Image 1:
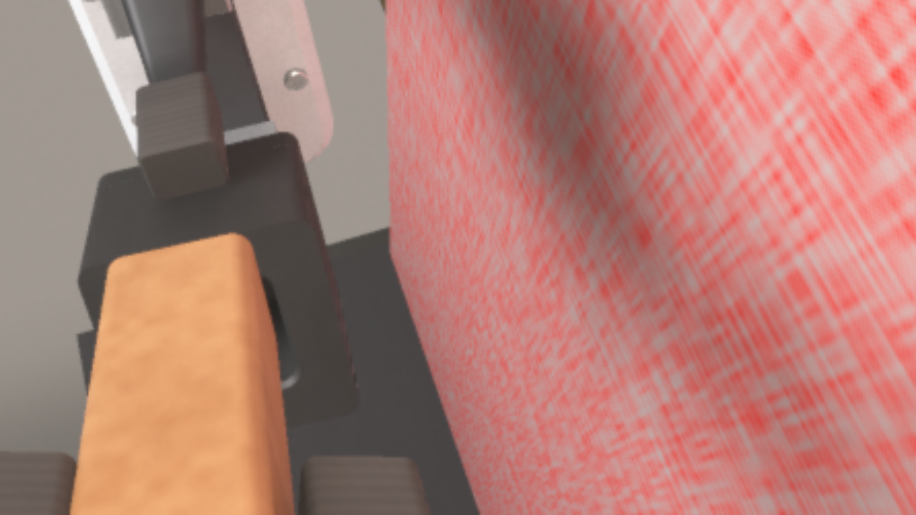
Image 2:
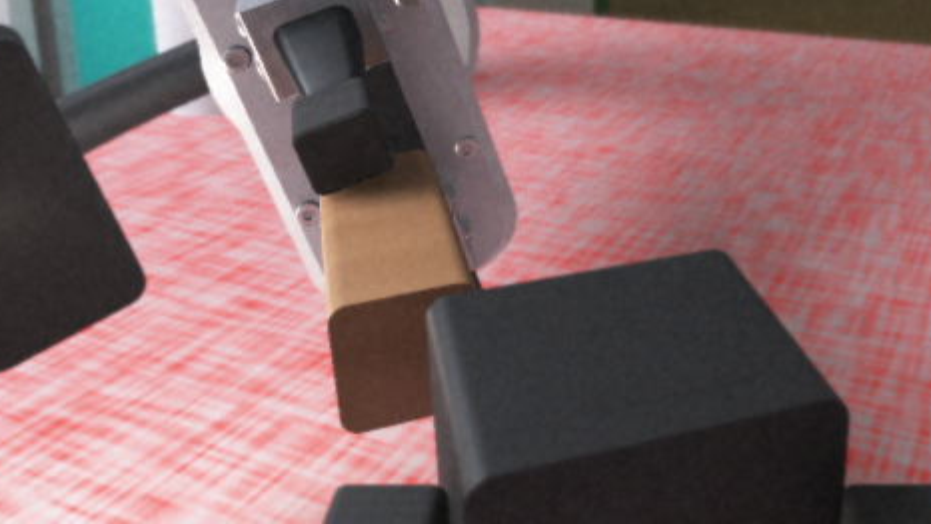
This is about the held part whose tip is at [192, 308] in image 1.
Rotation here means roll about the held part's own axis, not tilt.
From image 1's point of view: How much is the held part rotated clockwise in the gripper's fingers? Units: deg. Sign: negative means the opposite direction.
-15
